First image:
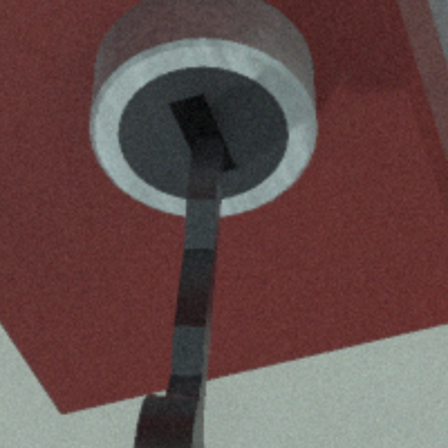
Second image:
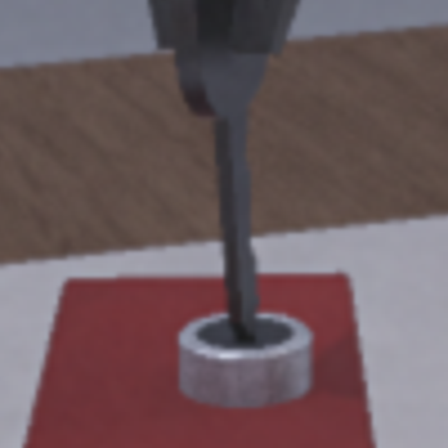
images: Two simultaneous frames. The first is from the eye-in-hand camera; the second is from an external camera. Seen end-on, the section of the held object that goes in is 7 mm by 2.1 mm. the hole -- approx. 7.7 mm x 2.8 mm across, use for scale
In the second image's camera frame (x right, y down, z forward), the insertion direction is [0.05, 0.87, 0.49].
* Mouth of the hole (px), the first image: (203, 136)
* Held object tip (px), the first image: (209, 148)
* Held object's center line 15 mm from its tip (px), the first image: (195, 293)
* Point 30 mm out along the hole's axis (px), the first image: (198, 441)
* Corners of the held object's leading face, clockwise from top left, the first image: (195, 138), (223, 139), (223, 159), (195, 158)
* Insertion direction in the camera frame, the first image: [0.00, -0.73, 0.69]
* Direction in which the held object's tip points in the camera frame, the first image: [0.06, -0.76, 0.65]
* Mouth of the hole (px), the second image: (245, 333)
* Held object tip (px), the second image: (245, 333)
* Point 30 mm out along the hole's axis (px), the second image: (246, 100)
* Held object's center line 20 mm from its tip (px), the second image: (235, 183)
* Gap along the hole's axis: 0.3 mm
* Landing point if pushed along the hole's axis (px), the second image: (245, 335)
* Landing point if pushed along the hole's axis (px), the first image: (209, 146)

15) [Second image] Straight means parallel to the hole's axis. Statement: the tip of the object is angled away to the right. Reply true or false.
true

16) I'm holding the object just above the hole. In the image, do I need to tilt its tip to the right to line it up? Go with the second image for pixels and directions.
No

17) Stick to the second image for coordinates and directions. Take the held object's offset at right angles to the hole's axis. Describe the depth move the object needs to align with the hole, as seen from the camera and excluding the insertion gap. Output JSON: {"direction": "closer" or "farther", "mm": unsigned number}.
{"direction": "farther", "mm": 1.1}

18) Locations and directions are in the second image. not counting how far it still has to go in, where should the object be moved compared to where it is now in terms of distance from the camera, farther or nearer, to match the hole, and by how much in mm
farther, 1.1 mm

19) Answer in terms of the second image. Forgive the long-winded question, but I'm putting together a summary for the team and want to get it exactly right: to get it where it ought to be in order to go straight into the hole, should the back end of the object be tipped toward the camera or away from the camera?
Away

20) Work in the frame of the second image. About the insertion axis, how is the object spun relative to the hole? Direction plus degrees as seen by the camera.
CW 19°

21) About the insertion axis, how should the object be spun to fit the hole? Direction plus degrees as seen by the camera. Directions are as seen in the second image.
CCW 19°
